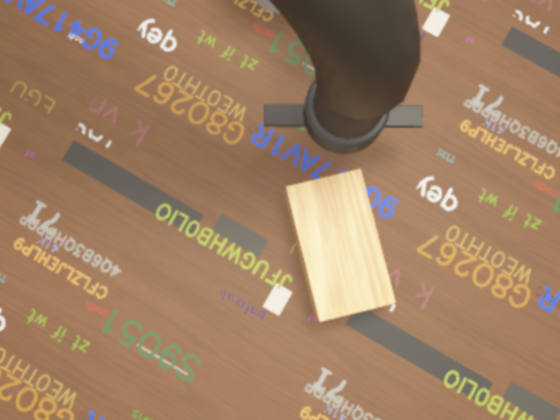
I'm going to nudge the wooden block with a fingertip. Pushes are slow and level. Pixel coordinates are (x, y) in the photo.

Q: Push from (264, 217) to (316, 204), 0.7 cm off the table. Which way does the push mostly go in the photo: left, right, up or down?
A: right

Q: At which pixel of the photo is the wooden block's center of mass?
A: (337, 246)

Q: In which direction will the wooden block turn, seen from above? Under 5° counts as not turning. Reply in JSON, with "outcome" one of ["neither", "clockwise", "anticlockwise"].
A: {"outcome": "clockwise"}
